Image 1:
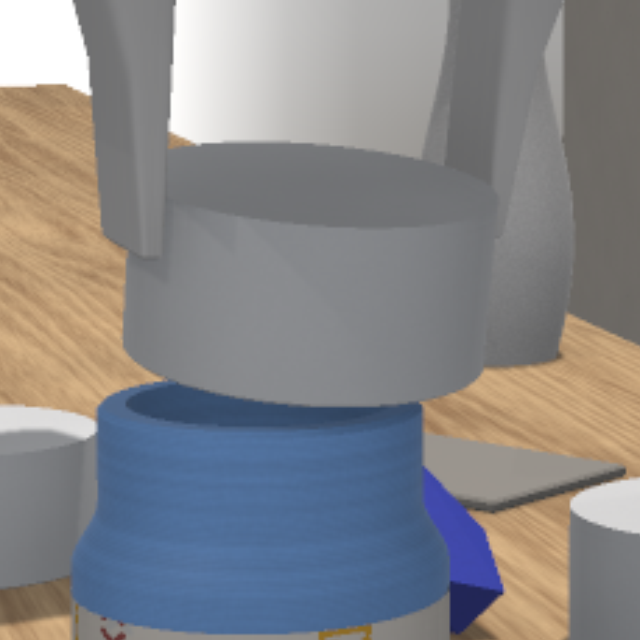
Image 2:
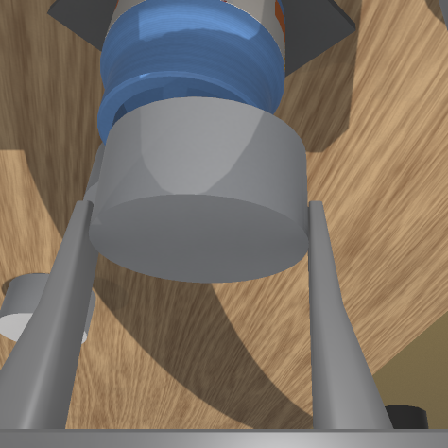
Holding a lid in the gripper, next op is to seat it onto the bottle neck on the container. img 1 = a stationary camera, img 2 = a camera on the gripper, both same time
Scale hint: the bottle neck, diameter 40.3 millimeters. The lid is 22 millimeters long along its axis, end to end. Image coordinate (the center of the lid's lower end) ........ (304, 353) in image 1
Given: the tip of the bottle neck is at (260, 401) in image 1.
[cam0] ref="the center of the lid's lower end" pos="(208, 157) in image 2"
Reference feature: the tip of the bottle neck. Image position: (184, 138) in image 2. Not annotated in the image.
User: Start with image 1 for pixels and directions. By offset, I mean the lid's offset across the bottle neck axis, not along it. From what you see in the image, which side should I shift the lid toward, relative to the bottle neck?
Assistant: The left

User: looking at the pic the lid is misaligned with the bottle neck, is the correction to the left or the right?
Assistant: to the left

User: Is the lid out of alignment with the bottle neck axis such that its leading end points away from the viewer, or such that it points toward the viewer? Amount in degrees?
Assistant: away, 7°

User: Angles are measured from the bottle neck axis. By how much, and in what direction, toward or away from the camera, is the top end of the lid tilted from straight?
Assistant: 7° toward the camera

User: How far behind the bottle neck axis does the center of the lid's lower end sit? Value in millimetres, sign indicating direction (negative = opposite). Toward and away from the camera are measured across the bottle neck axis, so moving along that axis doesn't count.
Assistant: 2.7

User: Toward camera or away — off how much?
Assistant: 2.7 mm away from the camera.

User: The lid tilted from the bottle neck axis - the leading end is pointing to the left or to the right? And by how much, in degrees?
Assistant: left, 4°

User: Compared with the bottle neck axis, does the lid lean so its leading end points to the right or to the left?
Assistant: left
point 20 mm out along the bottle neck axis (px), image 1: (259, 240)
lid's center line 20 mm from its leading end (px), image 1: (315, 197)
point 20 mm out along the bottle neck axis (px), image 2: (173, 208)
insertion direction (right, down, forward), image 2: [0.01, -0.77, 0.64]
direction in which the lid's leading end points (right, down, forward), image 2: [0.00, -0.85, 0.53]
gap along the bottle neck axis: 5.5 mm
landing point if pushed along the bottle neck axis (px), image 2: (210, 139)
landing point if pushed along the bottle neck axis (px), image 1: (304, 396)

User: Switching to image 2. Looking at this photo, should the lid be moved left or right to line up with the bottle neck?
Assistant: It should be moved left.
